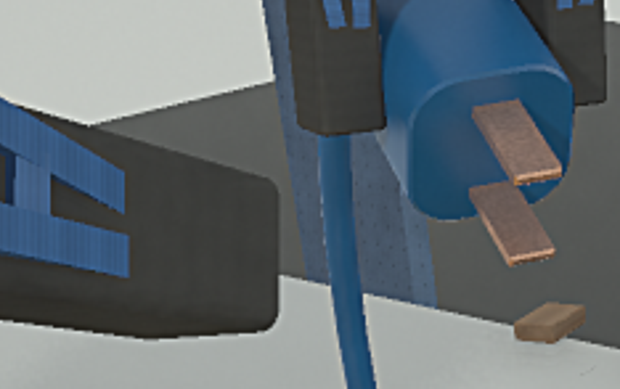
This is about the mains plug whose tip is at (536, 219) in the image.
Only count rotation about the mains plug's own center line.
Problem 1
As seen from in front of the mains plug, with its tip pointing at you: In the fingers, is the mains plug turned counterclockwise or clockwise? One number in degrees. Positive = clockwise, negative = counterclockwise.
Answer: -6
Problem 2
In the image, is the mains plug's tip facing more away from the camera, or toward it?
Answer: toward
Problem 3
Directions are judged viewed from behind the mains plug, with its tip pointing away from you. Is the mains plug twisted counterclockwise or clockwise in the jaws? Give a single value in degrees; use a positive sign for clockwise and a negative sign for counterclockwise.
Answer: +6
